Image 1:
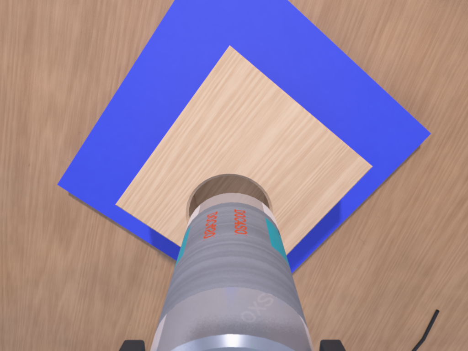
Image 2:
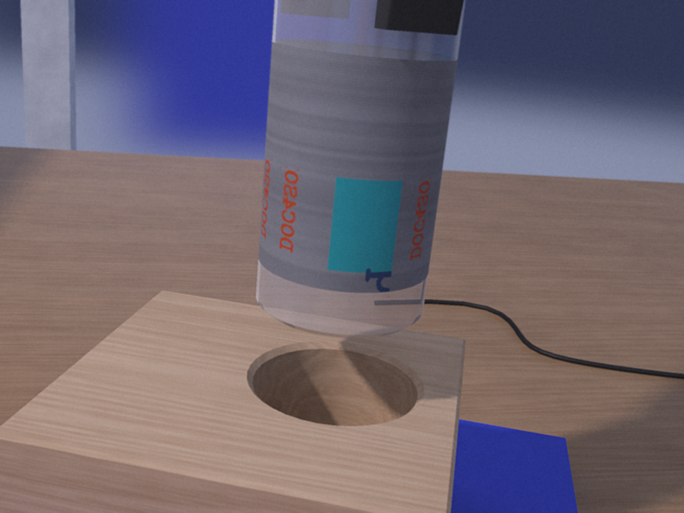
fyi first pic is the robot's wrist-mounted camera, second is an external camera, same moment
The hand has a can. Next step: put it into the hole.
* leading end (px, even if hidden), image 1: (232, 233)
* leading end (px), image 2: (339, 305)
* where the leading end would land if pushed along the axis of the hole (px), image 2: (332, 376)
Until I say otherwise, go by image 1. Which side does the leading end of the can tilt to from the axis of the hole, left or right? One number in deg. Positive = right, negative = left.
0
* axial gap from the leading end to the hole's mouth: 25.9 mm
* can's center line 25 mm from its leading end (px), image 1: (232, 257)
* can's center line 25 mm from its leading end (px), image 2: (346, 232)
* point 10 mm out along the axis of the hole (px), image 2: (338, 352)
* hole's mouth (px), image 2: (335, 379)
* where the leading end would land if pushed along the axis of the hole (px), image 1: (232, 214)
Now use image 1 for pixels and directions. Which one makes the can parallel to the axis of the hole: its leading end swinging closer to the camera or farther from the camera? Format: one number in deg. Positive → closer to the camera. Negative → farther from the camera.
0
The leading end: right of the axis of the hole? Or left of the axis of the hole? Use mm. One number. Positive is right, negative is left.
2.1
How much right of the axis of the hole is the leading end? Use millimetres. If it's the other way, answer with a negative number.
2.1
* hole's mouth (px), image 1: (229, 215)
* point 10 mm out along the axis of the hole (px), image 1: (229, 221)
